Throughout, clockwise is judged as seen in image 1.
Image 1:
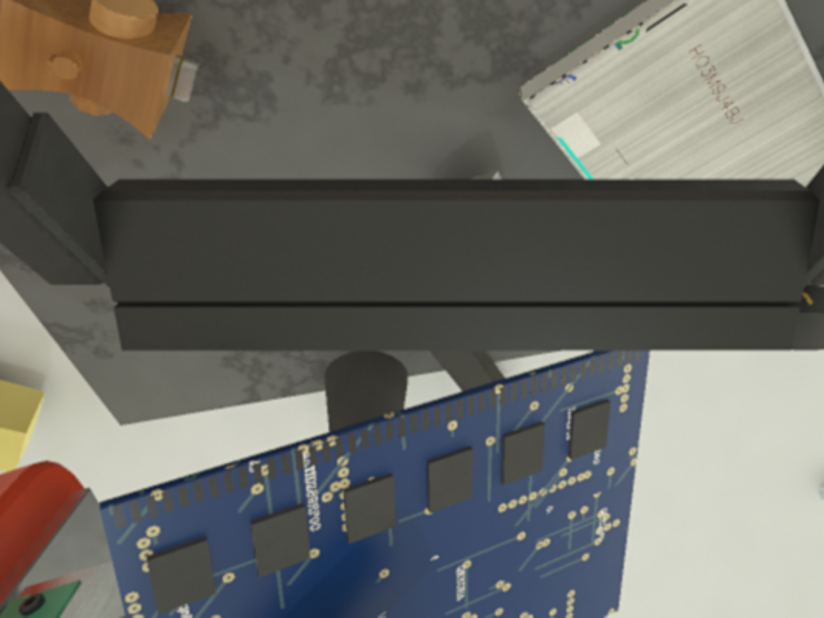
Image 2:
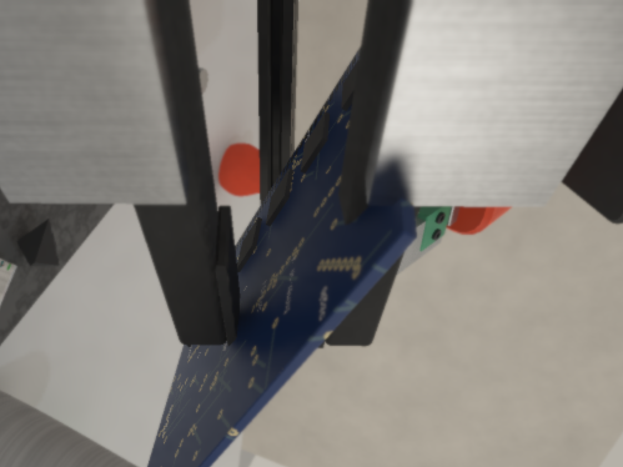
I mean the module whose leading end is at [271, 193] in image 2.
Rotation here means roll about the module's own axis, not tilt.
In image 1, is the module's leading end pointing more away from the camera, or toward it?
toward
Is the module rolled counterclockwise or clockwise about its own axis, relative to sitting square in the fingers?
counterclockwise
